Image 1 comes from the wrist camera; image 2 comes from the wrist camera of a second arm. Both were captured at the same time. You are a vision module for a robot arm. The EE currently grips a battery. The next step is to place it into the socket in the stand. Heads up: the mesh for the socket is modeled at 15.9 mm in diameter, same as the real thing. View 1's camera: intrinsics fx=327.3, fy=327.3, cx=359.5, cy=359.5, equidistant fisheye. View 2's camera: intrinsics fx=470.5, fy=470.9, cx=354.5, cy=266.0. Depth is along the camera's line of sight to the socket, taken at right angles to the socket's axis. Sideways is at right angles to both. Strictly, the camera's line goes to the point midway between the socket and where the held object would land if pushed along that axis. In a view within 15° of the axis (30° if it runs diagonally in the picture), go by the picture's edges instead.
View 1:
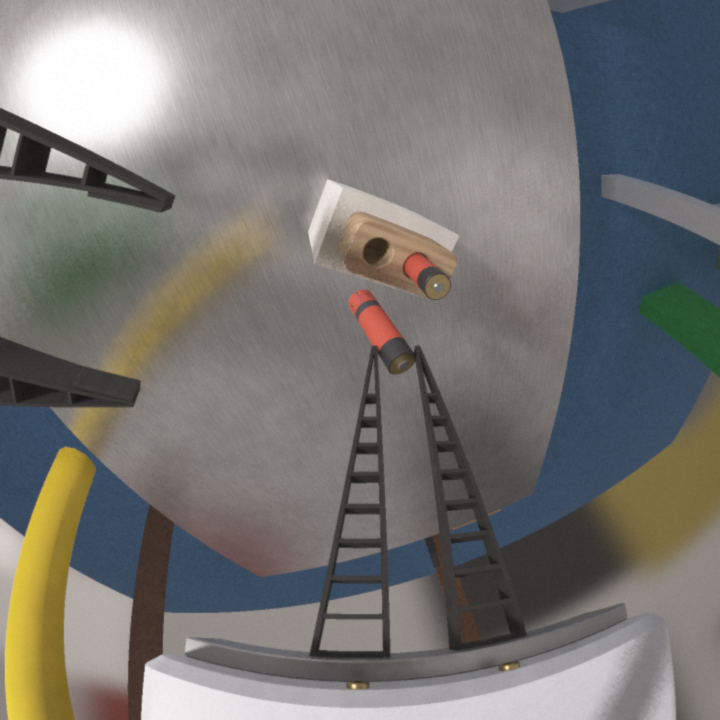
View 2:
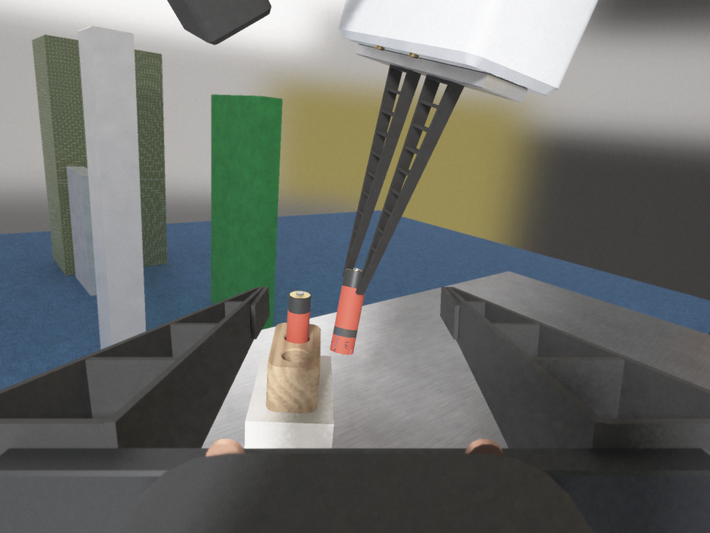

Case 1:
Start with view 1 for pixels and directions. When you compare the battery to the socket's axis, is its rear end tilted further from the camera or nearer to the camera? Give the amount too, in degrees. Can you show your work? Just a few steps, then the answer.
If it were straight, the battery would be seen about 27° from end-on
It's seen about 43° from end-on
Its rear end leans 43 - 27 = 16° further from the camera, so its tip points nearer to the camera
Answer: 16° further
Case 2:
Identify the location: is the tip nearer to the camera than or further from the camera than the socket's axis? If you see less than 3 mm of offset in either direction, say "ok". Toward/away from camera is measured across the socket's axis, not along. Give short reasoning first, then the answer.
View 1: tip at (360,300), socket at (378,252)
View 2: tip at (341,351), socket at (295,355)
Let g be the gap along the axis, d the offset away from view 1's camera, and s the offset to the right in view 1
s ≈ -21.6 mm
In view 1 it looks 13.5 mm out along the axis: 0.36 g + 0.92 d + 0.16 s = 13.5
In view 2 it looks 2.8 mm out along the axis: 0.89 g + 0.35 d + 0.3 s = 2.8
Solving: g = 3.8 mm, d = 17.0 mm
Answer: further
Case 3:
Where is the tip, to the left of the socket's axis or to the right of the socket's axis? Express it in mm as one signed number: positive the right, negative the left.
-21.6
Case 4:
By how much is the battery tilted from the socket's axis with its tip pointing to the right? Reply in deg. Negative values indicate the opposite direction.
-4
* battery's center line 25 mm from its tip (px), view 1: (379,328)
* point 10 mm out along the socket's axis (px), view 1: (382,258)
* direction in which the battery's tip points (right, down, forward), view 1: [-0.38, -0.69, 0.61]
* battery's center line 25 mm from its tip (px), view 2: (349,311)
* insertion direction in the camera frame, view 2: [-0.09, 0.95, 0.28]
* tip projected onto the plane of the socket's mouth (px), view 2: (340,357)
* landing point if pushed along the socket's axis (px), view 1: (359,297)
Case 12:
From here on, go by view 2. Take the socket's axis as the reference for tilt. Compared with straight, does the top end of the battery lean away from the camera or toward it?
away
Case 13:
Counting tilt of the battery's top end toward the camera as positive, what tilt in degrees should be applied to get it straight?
16°
